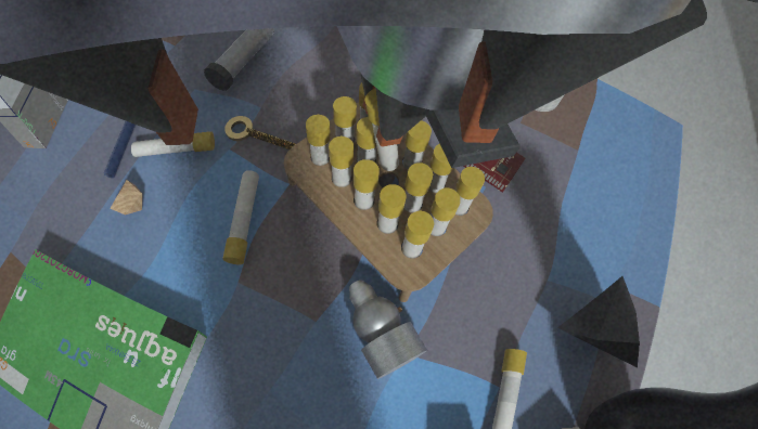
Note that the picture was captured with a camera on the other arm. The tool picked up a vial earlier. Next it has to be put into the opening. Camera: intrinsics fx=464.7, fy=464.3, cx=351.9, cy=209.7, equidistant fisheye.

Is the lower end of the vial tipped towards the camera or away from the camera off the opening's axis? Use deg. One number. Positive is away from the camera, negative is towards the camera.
2.6

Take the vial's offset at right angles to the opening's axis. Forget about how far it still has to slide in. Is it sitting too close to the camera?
No

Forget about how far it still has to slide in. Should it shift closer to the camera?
Yes

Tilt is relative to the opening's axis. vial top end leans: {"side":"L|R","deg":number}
{"side":"L","deg":9.0}

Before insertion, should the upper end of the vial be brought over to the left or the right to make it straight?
right

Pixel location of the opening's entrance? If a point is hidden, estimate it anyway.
[388, 180]

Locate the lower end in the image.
[389, 163]

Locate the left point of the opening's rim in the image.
[378, 179]

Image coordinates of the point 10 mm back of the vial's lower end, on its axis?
[388, 153]

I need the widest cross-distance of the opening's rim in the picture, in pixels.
21

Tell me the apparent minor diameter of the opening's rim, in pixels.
18

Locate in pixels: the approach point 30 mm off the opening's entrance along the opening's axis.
[394, 148]

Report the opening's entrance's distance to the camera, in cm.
24.0 cm

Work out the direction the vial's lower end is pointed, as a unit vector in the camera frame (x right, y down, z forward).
[0.15, 0.42, 0.90]

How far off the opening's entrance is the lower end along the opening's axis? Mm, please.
9.9 mm

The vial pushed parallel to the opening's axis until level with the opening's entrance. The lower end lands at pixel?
[388, 173]
